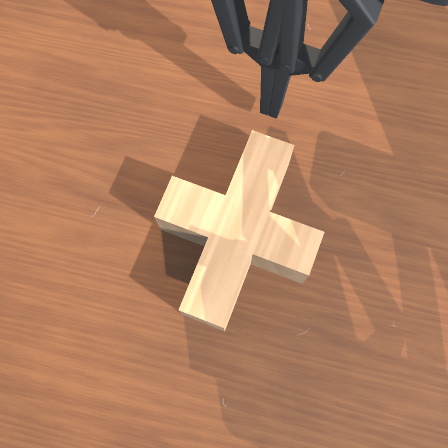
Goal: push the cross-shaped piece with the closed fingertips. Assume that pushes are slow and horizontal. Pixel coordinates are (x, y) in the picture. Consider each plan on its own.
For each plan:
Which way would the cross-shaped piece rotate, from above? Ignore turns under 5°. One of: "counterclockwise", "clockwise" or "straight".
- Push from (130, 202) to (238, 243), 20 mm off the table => counterclockwise
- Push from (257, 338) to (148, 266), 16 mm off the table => clockwise
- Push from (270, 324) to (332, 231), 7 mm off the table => counterclockwise
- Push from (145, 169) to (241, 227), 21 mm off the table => straight
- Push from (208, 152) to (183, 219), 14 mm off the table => counterclockwise
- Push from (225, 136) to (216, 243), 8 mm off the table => counterclockwise
